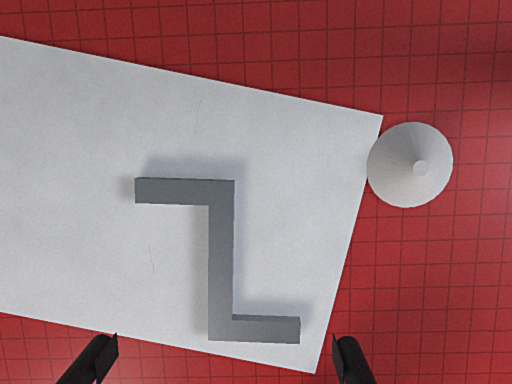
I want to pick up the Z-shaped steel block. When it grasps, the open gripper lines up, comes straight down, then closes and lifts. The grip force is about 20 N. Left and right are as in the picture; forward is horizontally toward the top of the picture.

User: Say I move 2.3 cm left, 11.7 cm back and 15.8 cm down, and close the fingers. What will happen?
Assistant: The fingers miss it, and close on air.

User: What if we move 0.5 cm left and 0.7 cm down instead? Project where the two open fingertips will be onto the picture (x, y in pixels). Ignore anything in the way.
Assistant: [114, 335] and [320, 336]

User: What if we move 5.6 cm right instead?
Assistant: [235, 345] and [452, 347]
